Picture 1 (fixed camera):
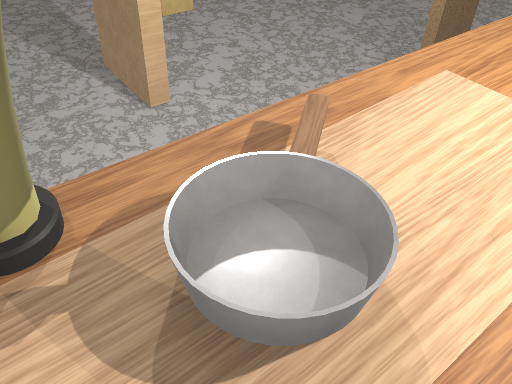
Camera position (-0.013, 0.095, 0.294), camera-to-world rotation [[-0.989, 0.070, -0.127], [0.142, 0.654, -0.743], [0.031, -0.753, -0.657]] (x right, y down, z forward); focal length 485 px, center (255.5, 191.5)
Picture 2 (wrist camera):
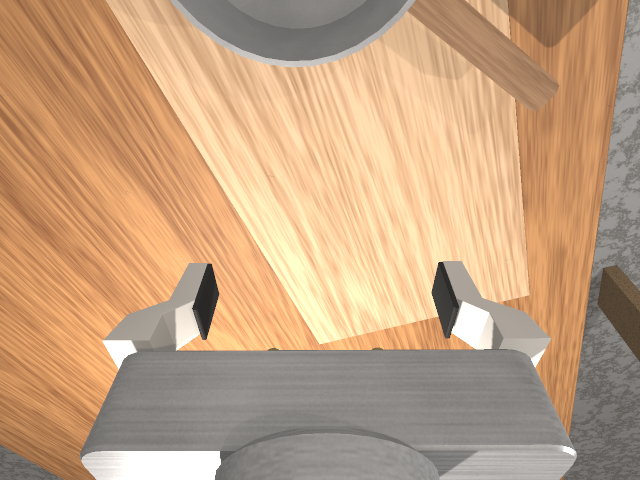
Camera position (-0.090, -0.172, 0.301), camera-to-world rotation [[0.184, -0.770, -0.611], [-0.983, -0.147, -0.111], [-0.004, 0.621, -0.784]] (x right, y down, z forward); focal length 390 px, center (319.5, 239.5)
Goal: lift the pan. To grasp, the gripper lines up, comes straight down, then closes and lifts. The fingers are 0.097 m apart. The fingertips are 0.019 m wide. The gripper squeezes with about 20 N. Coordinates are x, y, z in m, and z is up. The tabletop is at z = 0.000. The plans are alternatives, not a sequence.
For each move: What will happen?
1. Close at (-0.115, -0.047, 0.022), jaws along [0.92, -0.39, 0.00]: A finger hits the pan on the way in.
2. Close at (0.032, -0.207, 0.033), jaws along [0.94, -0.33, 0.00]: It swings in the fingers, since they grip too far from its center of mass.
